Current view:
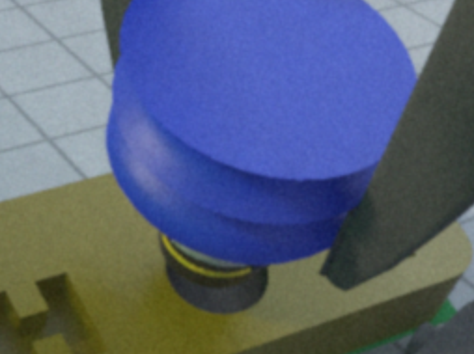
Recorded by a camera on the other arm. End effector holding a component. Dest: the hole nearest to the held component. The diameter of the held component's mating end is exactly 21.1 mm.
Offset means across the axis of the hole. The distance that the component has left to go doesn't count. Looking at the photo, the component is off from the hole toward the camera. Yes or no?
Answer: Yes
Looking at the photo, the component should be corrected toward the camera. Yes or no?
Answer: No
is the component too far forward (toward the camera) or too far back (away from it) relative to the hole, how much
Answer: too far forward, 1.5 mm
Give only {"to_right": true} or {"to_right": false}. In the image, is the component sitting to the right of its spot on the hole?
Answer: {"to_right": false}
